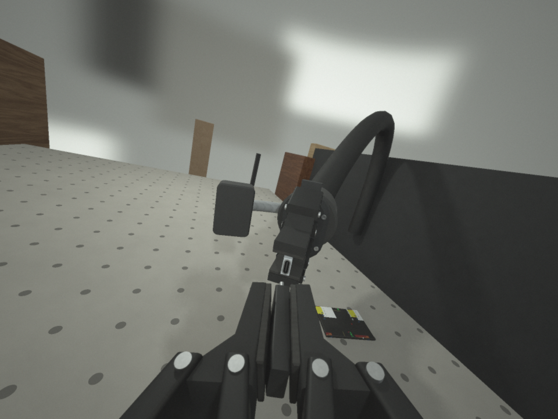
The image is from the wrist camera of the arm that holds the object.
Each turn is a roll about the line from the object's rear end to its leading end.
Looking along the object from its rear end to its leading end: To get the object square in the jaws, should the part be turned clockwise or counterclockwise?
Counterclockwise
